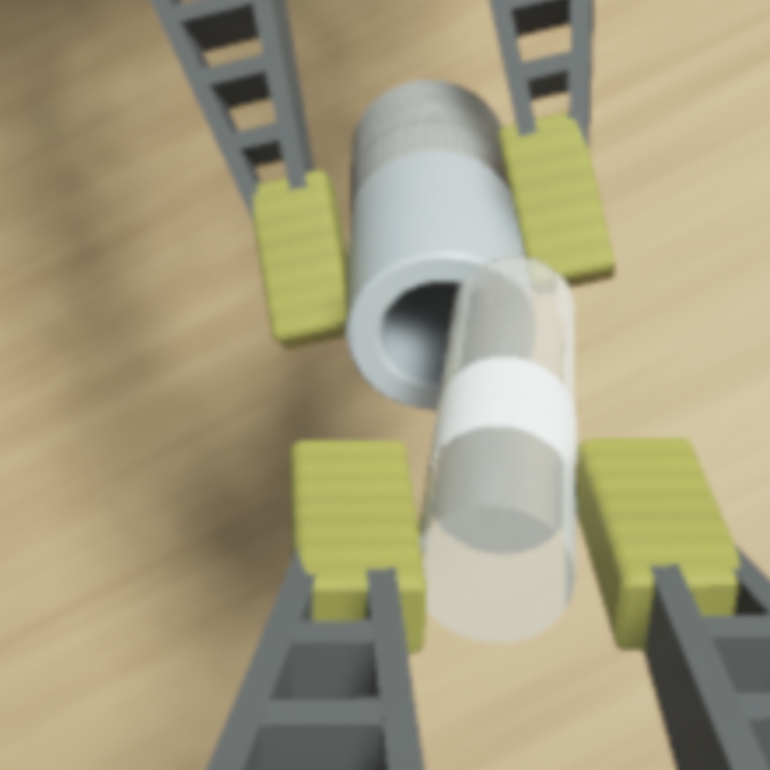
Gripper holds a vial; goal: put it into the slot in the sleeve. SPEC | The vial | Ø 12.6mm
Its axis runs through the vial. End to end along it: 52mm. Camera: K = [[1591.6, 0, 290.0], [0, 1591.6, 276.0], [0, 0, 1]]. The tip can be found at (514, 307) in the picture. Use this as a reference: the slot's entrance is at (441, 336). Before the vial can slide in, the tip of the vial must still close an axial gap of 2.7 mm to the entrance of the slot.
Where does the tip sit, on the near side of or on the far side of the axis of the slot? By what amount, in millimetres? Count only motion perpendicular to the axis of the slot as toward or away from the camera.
4 mm to the near side
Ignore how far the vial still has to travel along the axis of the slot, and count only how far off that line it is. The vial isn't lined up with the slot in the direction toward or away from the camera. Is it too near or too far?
Too near
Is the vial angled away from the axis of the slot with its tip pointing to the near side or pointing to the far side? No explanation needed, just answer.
far side
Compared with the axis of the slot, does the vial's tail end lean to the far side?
no
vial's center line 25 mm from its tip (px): (505, 415)
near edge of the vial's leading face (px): (510, 258)
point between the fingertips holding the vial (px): (489, 471)
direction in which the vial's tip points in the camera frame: [0.16, -0.39, 0.91]
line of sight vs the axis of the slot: 33°
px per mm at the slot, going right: 9.1
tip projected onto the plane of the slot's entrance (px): (512, 294)
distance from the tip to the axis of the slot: 9 mm
